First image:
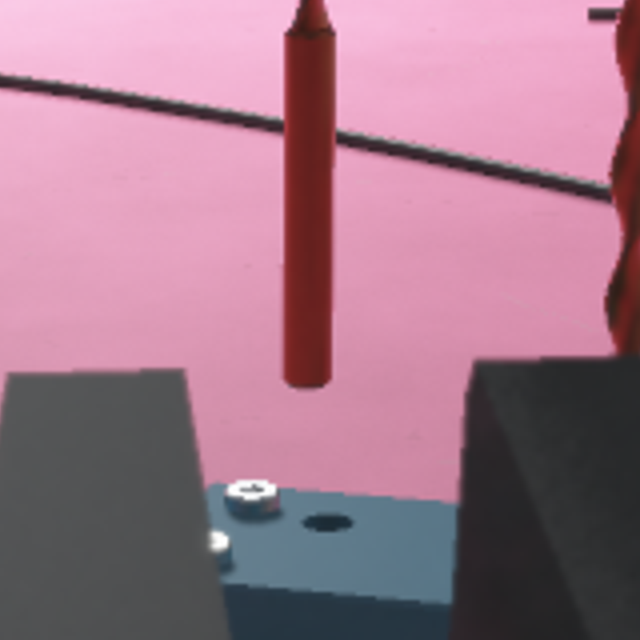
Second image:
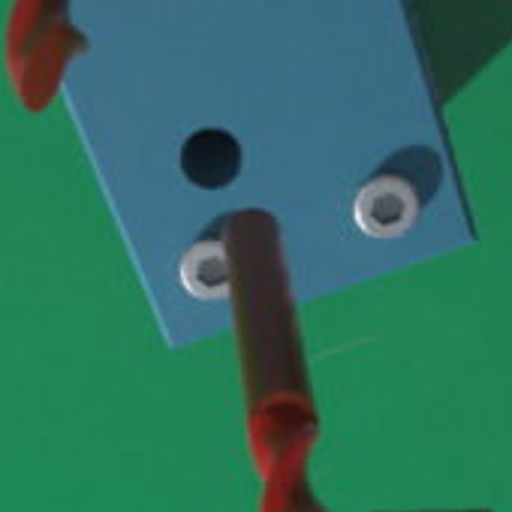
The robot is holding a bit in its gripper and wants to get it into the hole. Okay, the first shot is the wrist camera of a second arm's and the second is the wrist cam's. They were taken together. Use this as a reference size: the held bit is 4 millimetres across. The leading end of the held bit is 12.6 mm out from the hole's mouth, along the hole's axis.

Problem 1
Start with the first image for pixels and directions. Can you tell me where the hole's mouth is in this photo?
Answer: [327, 522]
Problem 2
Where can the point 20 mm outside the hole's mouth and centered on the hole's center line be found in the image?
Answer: [326, 286]
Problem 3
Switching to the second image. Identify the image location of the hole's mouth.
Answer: [211, 158]
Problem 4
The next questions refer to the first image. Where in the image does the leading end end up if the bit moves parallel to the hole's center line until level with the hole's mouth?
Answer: [308, 530]
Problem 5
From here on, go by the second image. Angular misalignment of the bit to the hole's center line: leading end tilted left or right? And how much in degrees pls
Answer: 2° left
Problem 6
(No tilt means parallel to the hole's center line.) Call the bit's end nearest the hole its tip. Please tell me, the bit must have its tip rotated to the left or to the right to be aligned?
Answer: To the right.
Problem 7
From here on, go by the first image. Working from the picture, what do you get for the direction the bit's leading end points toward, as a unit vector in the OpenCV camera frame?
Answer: [0.02, 0.88, 0.48]
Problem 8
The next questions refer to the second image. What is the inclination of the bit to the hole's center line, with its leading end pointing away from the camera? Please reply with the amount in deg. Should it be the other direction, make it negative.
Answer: 2
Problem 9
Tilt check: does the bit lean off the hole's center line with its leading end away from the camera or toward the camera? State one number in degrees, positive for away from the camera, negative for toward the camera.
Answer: 2
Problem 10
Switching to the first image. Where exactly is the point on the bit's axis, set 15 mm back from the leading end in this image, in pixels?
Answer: [308, 200]
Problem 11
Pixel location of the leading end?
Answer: [307, 383]
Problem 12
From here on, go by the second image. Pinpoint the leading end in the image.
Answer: [251, 234]
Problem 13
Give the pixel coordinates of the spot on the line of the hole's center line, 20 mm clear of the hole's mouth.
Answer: [216, 281]
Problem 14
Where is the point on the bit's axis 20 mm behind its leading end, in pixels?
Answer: [272, 363]
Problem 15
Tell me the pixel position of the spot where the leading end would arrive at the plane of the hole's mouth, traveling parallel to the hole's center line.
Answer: [246, 161]
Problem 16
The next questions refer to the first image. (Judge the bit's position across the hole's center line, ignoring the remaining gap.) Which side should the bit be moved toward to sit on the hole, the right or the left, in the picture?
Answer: right
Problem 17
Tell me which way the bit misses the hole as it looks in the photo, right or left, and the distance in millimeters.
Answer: Left, 1.6 millimeters
